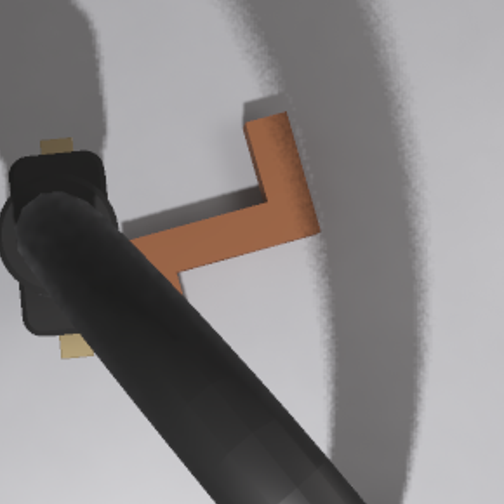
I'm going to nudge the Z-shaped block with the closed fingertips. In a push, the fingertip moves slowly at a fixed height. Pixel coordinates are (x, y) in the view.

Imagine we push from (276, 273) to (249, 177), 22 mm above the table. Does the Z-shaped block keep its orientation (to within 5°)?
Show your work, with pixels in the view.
In the view, it goes mostly up.
The center of mass is at (221, 238).
The push's line passes right of the center of mass.
Pushing up, right of the center of mass, turns it counterclockwise.
Answer: No
